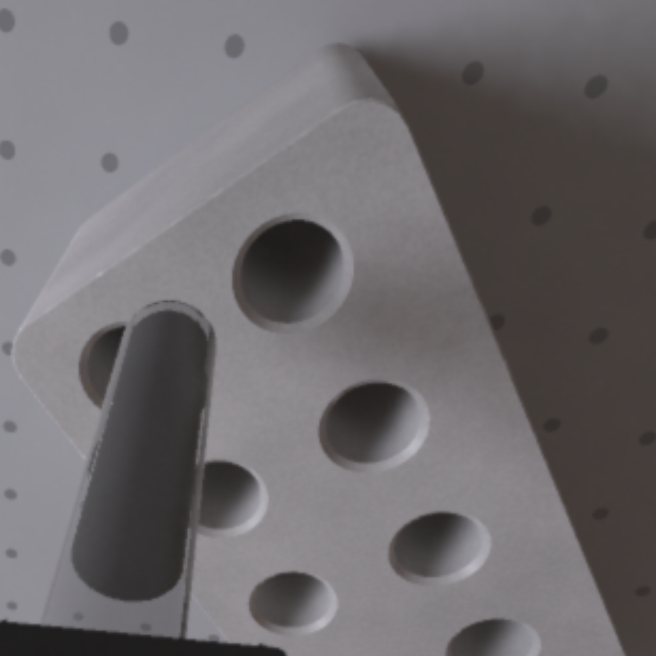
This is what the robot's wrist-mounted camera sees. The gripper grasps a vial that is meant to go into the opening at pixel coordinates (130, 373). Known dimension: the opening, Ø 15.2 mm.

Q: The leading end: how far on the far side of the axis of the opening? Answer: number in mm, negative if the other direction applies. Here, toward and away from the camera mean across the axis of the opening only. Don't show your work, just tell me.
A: -14

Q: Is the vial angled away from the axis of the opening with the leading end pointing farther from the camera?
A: no
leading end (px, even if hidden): (169, 343)
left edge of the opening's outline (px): (86, 361)
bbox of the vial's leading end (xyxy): [128, 302, 211, 380]
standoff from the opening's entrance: 17 mm
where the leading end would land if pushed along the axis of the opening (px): (179, 298)
